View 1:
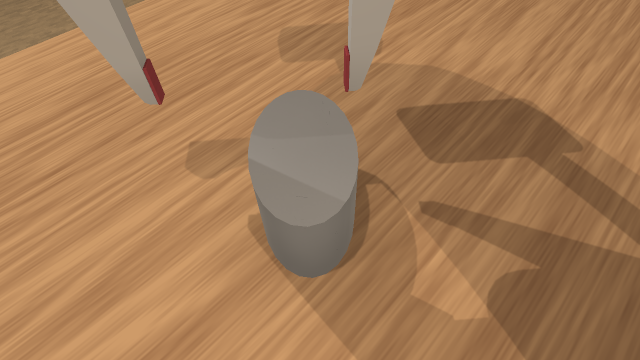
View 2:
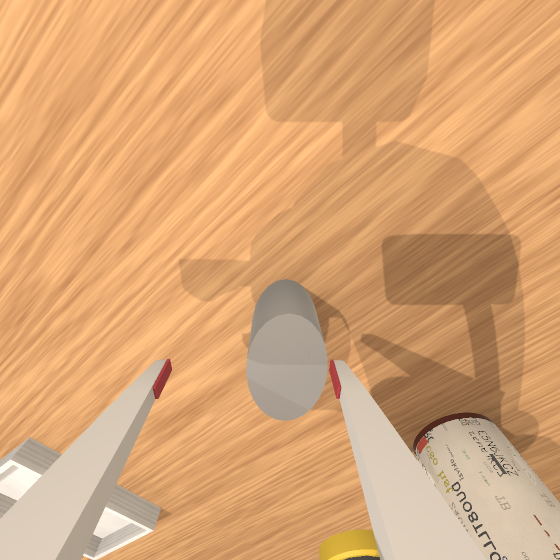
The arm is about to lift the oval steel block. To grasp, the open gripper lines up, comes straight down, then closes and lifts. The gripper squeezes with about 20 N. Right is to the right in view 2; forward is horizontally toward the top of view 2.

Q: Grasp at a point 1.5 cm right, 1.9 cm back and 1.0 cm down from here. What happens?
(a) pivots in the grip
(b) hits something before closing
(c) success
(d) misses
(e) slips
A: d
